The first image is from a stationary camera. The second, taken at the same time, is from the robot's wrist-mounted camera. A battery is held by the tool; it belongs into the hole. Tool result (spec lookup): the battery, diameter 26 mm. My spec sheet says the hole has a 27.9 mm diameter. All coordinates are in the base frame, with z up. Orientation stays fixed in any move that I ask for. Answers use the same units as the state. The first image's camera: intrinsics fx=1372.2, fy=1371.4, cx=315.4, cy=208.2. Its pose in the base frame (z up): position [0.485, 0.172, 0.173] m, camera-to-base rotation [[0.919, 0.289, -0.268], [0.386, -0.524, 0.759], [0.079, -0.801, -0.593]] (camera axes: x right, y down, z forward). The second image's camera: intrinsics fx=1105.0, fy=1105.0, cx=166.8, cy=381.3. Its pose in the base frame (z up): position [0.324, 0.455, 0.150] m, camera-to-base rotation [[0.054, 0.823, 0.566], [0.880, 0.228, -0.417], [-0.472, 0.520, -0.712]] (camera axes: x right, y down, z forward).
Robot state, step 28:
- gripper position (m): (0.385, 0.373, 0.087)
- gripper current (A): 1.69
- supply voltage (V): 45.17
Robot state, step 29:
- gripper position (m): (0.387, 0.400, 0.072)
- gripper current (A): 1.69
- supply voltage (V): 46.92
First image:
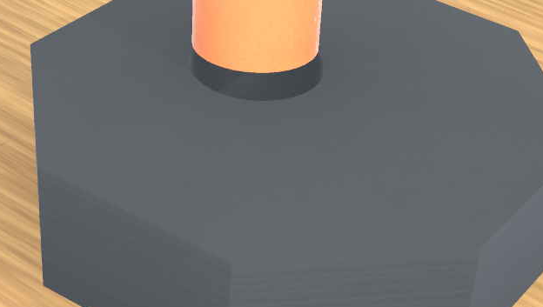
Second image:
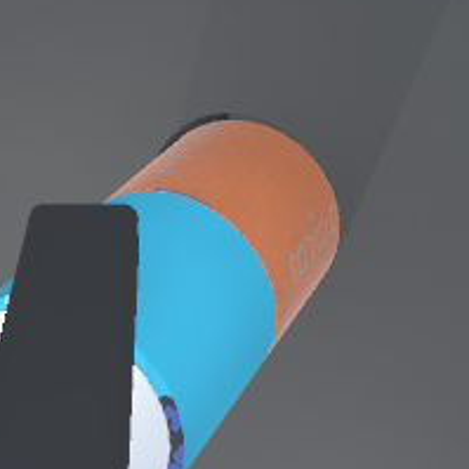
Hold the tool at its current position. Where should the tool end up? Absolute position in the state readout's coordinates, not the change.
(0.387, 0.400, 0.072)
